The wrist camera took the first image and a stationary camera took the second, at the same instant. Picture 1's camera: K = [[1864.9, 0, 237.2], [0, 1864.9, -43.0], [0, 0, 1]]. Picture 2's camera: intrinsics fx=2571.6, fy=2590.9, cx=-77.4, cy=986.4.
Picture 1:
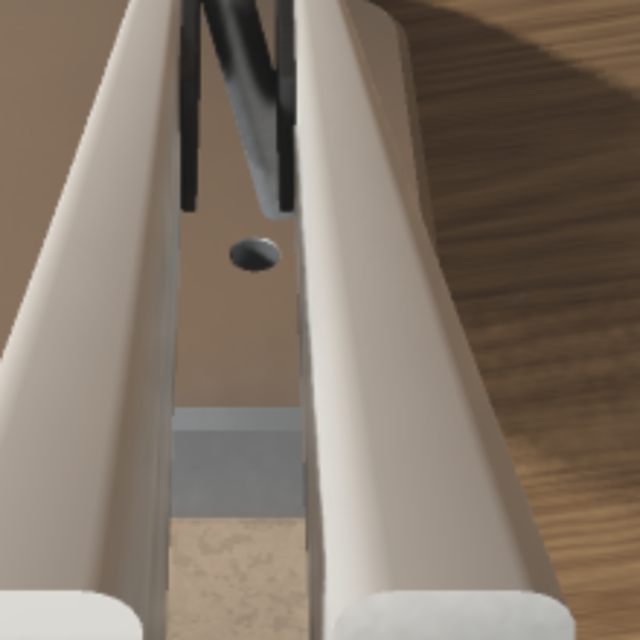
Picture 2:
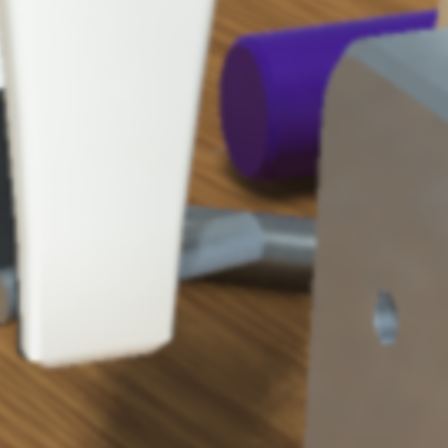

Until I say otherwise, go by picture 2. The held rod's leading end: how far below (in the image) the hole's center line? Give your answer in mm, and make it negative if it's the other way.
-10
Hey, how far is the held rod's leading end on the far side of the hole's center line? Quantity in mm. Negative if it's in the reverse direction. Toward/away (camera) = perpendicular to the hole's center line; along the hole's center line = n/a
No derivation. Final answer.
-1
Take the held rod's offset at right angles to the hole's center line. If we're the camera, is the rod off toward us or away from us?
toward us
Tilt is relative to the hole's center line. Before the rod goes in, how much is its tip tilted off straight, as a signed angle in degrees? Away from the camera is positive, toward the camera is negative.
+12.4°
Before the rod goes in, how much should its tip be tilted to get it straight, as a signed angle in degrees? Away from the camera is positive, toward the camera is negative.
-12.4°
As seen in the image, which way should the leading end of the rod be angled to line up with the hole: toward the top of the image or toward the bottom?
bottom
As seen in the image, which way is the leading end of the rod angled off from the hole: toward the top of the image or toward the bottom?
top
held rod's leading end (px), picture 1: (285, 203)
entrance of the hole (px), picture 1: (254, 254)
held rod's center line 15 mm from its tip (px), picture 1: (253, 89)
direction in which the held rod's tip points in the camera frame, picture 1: [0.23, 0.83, 0.50]
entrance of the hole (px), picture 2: (385, 317)
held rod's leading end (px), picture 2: (249, 237)
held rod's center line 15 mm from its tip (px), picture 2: (129, 266)
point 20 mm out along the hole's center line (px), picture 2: (211, 344)
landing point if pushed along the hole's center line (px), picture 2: (380, 218)
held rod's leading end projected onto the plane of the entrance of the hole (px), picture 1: (283, 312)
